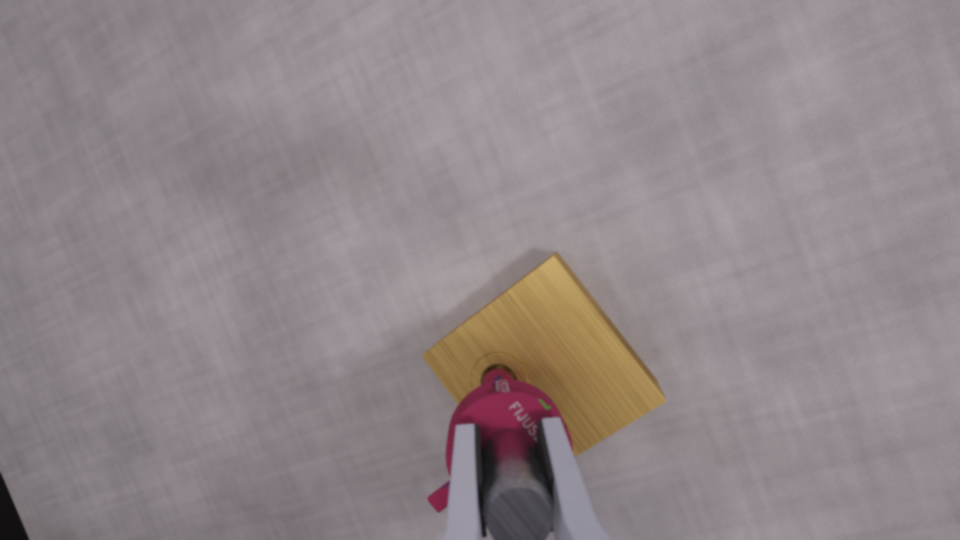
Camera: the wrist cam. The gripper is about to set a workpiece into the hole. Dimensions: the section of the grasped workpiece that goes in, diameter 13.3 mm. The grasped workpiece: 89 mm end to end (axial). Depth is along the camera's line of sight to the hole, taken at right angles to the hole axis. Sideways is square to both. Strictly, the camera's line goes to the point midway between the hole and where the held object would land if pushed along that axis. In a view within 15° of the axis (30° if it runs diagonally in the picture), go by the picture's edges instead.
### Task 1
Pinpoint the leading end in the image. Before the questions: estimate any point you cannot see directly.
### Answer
(498, 384)
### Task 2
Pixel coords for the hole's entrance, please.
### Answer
(498, 382)
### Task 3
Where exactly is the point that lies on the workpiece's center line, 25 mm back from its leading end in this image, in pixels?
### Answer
(501, 407)
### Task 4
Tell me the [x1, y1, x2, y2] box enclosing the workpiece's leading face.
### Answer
[482, 369, 513, 398]
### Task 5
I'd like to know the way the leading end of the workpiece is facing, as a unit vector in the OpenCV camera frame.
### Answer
[-0.01, -0.07, 1.00]
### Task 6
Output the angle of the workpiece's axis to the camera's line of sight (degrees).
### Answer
19°
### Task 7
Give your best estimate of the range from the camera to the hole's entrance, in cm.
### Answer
19.2 cm
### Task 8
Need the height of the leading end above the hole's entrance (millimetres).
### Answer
2 mm
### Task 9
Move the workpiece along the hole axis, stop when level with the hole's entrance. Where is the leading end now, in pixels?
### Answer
(498, 382)
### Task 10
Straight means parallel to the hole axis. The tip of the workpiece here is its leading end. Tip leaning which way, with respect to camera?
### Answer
Away from the camera.
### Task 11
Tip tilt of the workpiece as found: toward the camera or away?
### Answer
As found, the tip is tilted 8° away from the camera.
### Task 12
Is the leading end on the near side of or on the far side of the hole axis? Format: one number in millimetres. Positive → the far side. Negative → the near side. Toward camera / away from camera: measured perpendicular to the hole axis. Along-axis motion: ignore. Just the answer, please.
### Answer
0
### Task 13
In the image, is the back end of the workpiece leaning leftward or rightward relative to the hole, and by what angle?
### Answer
Rightward, 11°
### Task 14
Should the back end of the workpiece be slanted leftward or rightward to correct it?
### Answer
It should be slanted leftward.
